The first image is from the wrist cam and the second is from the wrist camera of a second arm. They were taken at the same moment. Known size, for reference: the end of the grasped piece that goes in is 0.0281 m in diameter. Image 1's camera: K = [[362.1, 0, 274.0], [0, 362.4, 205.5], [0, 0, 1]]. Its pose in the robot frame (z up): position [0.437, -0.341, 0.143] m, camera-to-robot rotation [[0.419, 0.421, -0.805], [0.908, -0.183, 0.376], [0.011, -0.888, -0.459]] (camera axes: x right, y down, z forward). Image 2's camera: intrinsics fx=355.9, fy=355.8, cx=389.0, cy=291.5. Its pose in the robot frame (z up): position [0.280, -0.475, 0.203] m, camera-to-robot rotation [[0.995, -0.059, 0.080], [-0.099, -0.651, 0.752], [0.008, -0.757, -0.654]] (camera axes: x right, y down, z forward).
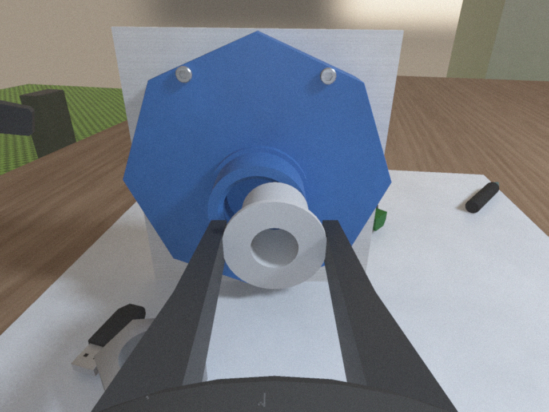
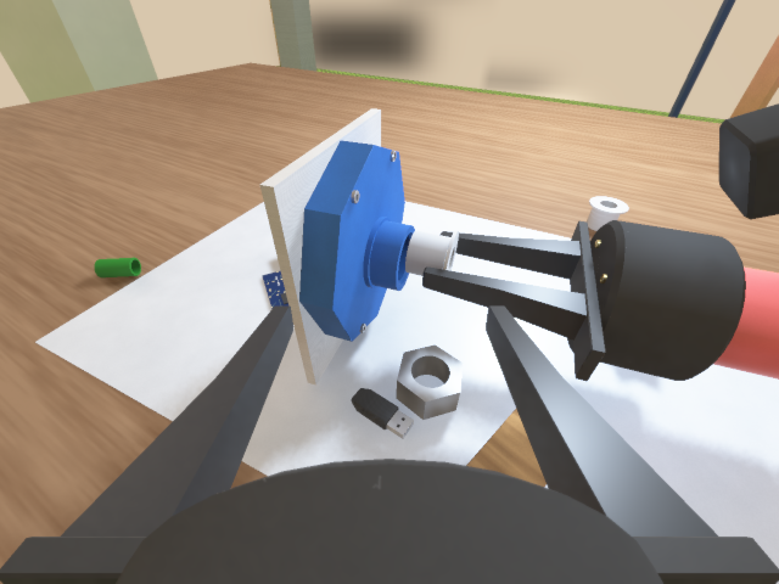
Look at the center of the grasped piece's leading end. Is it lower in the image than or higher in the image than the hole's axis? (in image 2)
Higher
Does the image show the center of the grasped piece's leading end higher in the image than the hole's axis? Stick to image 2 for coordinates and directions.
Yes
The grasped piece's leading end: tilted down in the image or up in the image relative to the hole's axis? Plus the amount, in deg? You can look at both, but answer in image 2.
1.3 degrees up
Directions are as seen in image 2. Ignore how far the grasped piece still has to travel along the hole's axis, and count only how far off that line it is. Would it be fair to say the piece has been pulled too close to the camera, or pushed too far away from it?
pushed
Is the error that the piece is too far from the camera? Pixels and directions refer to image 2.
Yes
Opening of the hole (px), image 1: (257, 212)
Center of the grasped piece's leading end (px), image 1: (275, 212)
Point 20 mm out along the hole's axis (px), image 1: (255, 237)
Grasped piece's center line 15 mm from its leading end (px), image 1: (274, 231)
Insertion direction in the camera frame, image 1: [0.00, -0.46, 0.89]
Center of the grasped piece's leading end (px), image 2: (411, 251)
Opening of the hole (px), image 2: (406, 258)
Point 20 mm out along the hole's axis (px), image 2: (436, 265)
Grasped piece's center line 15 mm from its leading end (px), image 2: (434, 256)
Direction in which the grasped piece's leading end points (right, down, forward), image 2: [-0.94, -0.24, 0.23]
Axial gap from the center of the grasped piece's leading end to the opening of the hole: 1.5 mm
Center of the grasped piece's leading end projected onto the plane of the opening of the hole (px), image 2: (409, 251)
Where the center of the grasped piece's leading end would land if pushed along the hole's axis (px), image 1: (275, 210)
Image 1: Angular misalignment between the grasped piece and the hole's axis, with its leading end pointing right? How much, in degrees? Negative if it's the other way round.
0.4
